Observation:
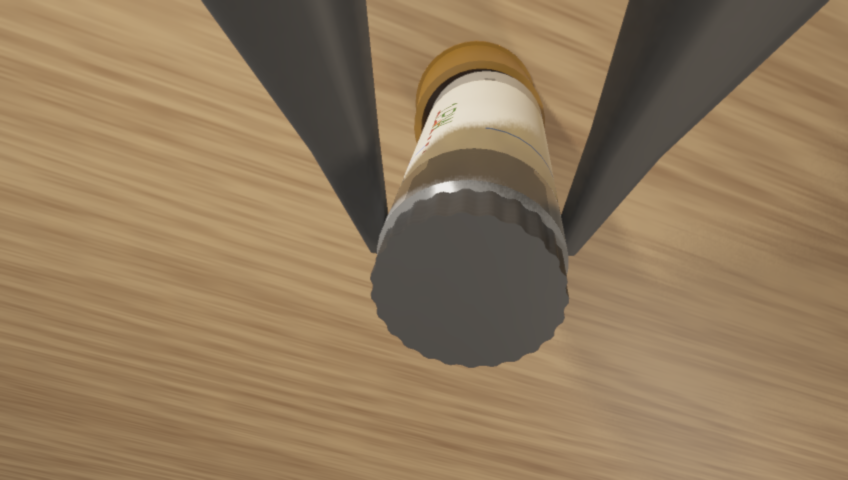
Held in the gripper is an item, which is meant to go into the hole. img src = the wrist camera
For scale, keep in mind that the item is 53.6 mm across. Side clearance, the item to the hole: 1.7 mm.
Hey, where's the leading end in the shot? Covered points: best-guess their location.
[485, 127]
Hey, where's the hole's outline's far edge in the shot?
[489, 180]
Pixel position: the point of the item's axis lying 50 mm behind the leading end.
[480, 171]
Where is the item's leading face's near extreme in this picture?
[475, 76]
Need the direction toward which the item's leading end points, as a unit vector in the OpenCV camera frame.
[0.12, -0.52, 0.84]
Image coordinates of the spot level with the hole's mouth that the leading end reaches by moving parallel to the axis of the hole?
[484, 124]
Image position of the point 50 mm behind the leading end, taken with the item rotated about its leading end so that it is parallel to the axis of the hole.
[493, 167]
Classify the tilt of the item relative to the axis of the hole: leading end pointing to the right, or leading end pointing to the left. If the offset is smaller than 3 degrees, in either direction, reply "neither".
Right
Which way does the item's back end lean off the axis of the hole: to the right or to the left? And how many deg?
Left, 6 degrees
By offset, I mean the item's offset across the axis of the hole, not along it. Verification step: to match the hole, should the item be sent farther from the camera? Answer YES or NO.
YES
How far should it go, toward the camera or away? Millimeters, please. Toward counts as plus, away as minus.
-1 mm
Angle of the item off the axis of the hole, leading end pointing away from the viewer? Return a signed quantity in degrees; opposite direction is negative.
-1
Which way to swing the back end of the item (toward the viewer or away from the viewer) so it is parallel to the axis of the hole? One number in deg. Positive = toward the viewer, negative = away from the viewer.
1
